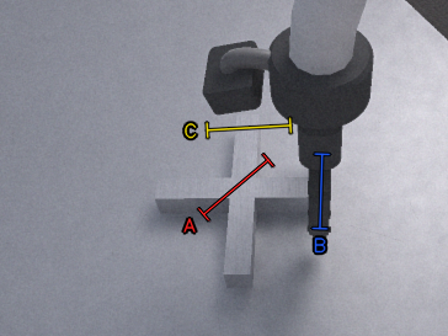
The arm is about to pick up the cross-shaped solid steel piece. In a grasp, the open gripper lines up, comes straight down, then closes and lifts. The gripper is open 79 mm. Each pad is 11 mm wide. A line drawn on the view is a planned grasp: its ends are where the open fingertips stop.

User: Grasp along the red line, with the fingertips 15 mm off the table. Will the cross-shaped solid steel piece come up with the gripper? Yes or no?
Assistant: Yes
